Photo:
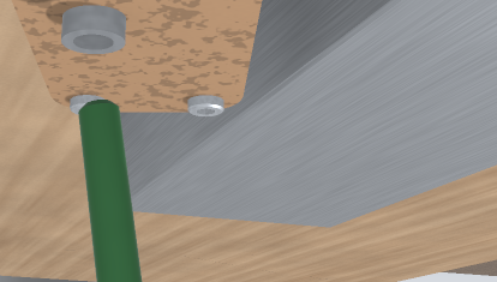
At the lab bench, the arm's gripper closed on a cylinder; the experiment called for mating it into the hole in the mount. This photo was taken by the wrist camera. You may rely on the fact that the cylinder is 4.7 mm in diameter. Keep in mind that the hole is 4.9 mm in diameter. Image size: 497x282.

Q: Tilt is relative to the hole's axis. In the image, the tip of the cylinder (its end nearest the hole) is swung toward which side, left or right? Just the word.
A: left
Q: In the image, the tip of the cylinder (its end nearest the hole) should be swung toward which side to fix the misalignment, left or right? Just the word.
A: right
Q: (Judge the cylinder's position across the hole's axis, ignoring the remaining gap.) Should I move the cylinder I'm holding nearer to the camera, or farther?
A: I should move it farther.
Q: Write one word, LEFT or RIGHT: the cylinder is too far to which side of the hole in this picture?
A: RIGHT
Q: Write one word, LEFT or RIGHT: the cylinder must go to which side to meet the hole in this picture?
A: LEFT
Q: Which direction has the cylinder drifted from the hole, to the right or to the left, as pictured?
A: It has drifted to the right.
